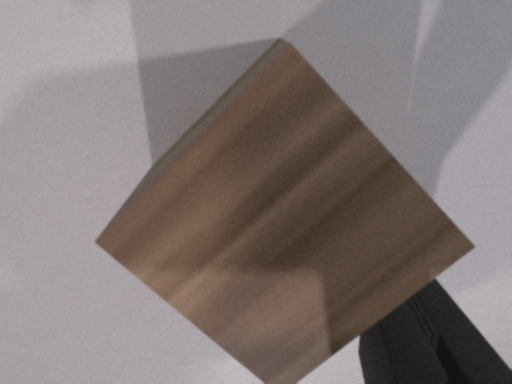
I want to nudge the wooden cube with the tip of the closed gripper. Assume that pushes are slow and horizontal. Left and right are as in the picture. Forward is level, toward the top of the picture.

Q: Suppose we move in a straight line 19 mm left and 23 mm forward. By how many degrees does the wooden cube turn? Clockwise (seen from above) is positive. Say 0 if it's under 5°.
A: 0
